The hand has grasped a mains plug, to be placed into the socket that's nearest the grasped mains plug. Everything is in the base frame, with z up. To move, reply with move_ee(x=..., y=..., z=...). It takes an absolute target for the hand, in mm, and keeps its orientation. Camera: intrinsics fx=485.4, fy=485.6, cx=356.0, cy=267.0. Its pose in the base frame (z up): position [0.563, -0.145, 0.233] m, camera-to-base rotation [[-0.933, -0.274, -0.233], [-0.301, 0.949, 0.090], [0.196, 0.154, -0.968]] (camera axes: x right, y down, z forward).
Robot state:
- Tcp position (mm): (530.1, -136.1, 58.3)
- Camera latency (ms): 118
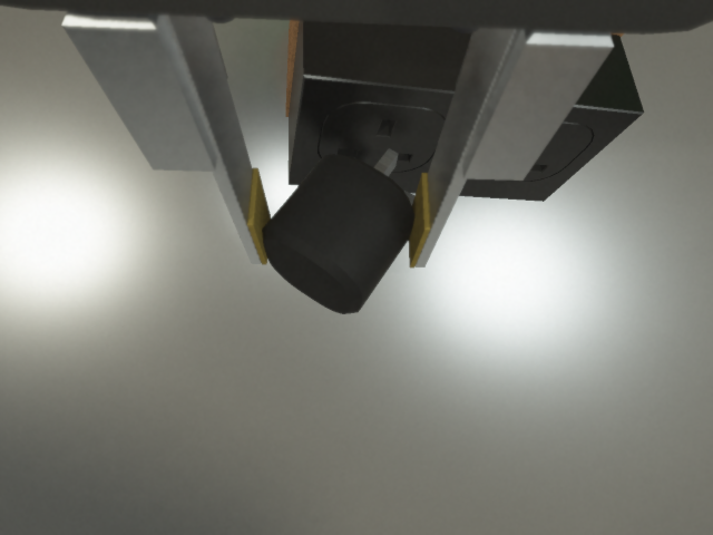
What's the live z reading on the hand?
58.3
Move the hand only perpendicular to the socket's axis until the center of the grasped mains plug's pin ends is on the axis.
move_ee(x=534.5, y=-136.9, z=61.5)
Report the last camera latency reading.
118 ms
